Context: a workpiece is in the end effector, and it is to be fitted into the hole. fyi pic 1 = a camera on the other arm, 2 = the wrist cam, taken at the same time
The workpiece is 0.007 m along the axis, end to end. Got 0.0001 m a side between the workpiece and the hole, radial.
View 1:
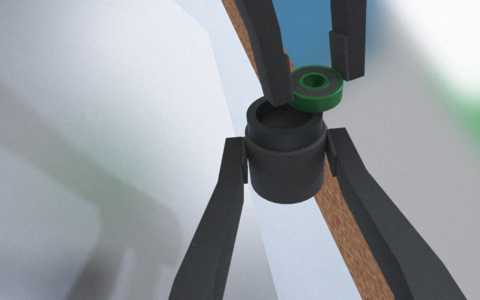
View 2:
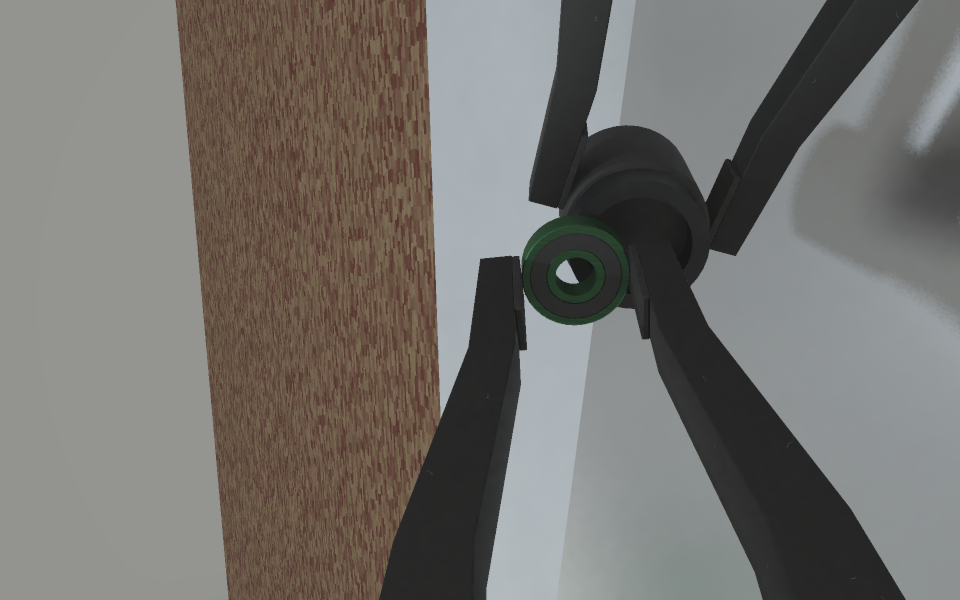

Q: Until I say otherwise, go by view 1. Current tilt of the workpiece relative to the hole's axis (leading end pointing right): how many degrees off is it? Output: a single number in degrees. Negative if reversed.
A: 0
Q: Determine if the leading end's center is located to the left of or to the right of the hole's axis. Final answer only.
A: right
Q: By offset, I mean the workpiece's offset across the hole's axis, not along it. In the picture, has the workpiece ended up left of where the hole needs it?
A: No
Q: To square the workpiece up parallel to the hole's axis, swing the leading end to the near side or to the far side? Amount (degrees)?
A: near side, 5°
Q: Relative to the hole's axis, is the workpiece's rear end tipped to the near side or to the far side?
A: near side
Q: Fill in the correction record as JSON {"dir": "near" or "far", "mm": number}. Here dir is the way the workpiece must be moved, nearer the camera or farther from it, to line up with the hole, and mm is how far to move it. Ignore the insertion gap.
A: {"dir": "near", "mm": 8}
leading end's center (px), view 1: [313, 94]
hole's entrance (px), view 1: [284, 112]
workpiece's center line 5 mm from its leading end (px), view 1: [313, 84]
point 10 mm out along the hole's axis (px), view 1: [283, 91]
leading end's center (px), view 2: [573, 265]
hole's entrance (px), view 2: [638, 247]
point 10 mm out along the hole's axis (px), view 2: [643, 267]
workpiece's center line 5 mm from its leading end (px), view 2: [575, 273]
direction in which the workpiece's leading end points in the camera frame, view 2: [0.03, -0.40, 0.92]
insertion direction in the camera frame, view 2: [0.06, -0.47, 0.88]
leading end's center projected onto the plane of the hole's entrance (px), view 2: [573, 260]
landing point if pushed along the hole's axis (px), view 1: [313, 99]
